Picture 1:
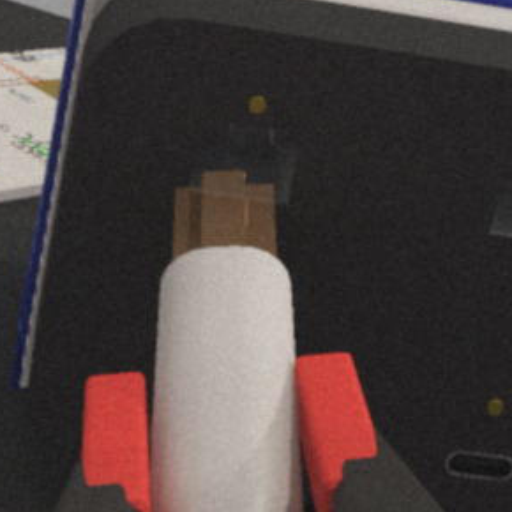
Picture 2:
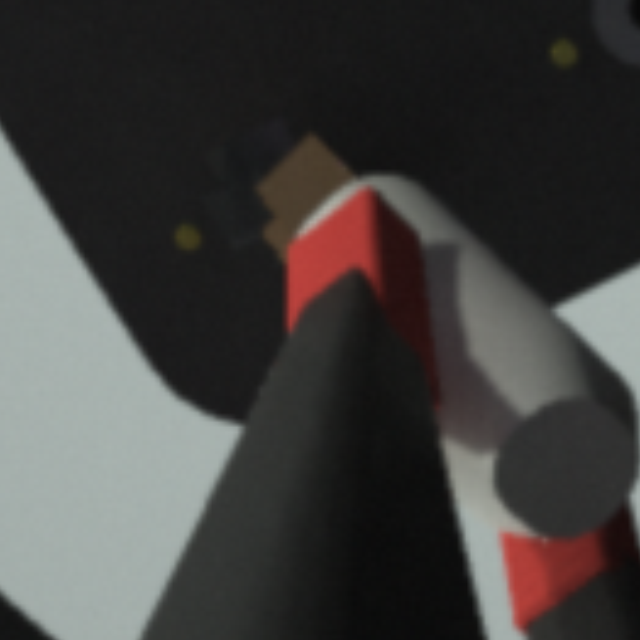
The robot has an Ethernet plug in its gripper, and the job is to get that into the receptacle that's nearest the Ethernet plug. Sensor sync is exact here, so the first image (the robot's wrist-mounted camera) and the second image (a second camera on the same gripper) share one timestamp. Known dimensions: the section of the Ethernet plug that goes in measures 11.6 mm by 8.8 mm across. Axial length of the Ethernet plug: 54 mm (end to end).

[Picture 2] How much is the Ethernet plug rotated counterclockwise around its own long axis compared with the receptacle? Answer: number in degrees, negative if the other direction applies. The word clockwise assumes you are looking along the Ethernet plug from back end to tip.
14
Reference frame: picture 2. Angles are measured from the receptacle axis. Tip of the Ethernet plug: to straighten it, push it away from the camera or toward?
Toward
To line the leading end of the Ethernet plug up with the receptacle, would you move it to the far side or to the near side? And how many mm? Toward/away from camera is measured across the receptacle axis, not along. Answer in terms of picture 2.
far side, 0.1 mm
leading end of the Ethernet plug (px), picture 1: [225, 206]
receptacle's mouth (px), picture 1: [244, 170]
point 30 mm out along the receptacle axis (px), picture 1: [266, 280]
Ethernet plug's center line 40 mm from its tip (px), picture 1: [225, 464]
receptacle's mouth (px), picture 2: [277, 194]
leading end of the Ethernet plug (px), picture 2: [328, 205]
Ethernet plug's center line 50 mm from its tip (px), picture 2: [542, 442]
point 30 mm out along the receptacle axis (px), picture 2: [283, 365]
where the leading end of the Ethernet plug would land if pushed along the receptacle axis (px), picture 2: [326, 191]
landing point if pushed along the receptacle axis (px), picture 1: [224, 197]
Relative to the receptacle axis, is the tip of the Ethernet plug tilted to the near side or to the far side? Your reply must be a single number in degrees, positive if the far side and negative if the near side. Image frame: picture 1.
-14
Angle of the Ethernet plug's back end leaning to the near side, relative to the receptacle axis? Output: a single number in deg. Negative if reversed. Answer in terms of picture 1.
-14
